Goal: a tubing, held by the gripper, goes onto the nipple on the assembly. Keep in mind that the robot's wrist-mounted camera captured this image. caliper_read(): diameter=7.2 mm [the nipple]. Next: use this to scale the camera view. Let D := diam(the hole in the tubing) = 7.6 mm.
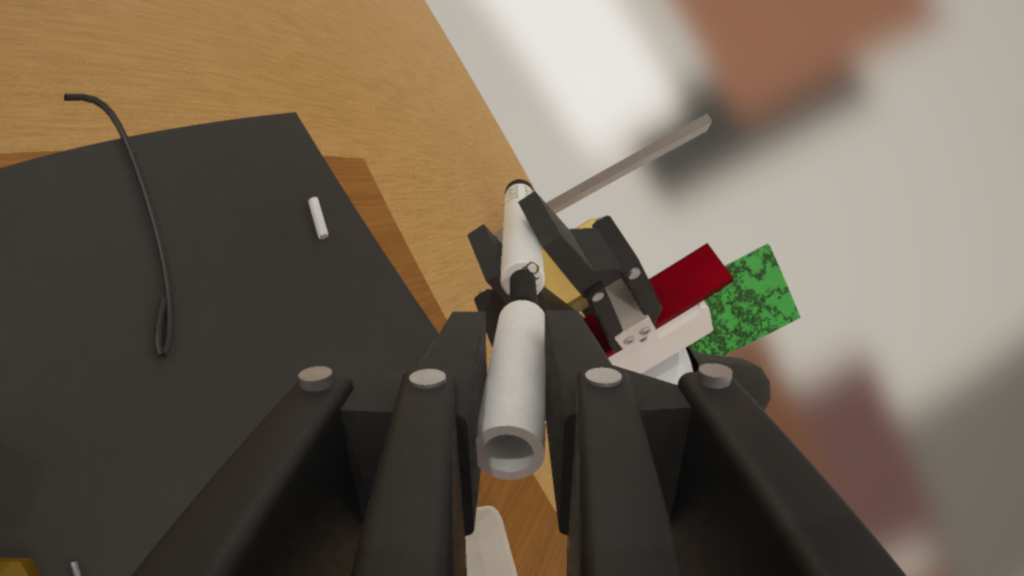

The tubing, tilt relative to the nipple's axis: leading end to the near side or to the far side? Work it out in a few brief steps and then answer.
If it were straight, the tubing would be seen about 31° from end-on
It's seen about 26° from end-on
Its rear end leans 31 - 26 = 5° to the near side, so its leading end points to the far side
Answer: far side
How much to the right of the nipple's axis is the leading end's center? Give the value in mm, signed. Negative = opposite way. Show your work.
Leading end at [522, 321], nipple at [523, 305]
Gap along the axis ≈ 9.6 mm
Pushed straight on, it lands at [521, 301]
Its miss has a component of 1.4 px left
Scale that way ≈ 4.07 px/mm
Offset = 1.4 / 4.07 = 0.3 mm
Answer: -0.3
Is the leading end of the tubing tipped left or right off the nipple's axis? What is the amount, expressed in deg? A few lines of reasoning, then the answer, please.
Leading end at [522, 321]
30 mm back along its center line: [514, 397]
If it were straight, that would be at [524, 409]
The difference has a component of 10.0 px left
At about 5.73 px/mm, that's 10.0 / 5.73 = 1.7 mm
Its rear end leans asin(1.7 / 30) = 3° that way, so its leading end points right
Answer: right, 3°
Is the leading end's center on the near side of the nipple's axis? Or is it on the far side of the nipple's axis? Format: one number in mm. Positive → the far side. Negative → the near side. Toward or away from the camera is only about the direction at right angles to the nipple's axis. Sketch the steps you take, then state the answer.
Leading end at [522, 321], nipple at [523, 305]
Gap along the axis ≈ 9.6 mm
Pushed straight on, it lands at [521, 301]
Its miss has a component of 4.2 px to the near side
Scale that way ≈ 3.55 px/mm
Offset = 4.2 / 3.55 = 1.2 mm
Answer: -1.2
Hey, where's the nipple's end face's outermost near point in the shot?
[523, 295]
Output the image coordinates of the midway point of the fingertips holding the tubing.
[515, 359]
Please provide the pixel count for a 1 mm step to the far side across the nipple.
3.5
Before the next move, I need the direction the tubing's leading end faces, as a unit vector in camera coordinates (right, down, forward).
[0.07, -0.38, 0.92]
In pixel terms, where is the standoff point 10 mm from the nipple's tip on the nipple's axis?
[524, 326]
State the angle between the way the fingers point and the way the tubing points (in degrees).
8°
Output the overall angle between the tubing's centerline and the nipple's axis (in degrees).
6°
